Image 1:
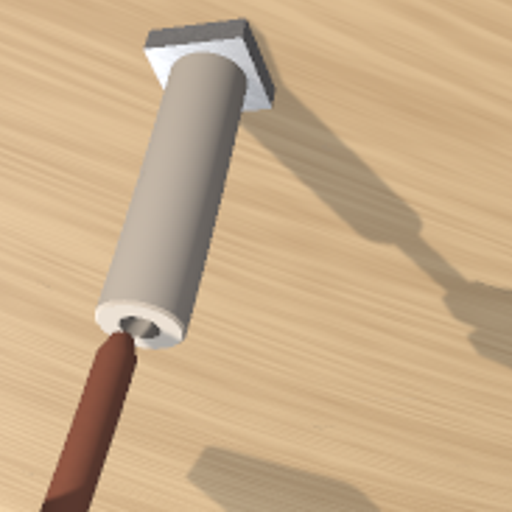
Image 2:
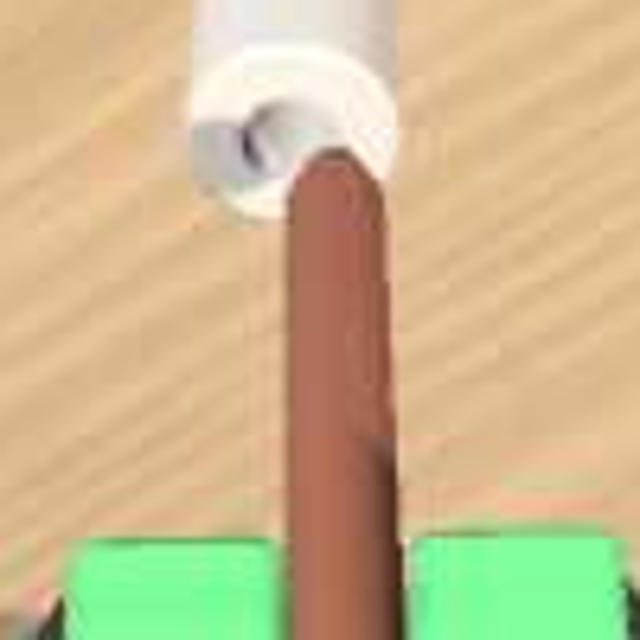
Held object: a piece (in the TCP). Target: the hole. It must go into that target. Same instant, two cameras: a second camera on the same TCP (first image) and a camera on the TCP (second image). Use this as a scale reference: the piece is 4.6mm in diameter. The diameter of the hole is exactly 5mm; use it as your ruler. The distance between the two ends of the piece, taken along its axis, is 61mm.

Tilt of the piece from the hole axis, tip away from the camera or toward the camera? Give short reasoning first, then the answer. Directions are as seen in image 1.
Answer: Tip at [123, 336]
20 mm back along its center line: [69, 496]
If it were straight, that would be at [69, 498]
The difference has a component of 1.7 px toward the camera
At about 2.89 px/mm, that's 1.7 / 2.89 = 0.6 mm
Its rear end leans asin(0.6 / 20) = 2° that way, so its tip points away from the camera
Answer: Away
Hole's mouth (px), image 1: [139, 327]
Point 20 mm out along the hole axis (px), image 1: [88, 485]
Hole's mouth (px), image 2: [290, 140]
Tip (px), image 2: [334, 167]
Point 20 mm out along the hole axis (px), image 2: [280, 411]
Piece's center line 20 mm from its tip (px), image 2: [341, 453]
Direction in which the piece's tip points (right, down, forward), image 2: [-0.03, -0.74, 0.67]
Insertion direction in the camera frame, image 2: [-0.01, -0.73, 0.68]
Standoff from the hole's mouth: 2.4 mm
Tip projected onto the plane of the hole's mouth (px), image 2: [334, 138]
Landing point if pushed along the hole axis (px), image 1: [129, 318]

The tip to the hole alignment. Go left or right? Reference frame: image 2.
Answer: Left

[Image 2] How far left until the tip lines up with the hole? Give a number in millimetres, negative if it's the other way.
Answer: +2.1

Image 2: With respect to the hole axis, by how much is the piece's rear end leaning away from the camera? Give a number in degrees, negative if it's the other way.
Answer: +1

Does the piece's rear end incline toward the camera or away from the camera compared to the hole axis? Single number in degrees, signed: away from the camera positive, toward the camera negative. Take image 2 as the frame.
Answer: +1
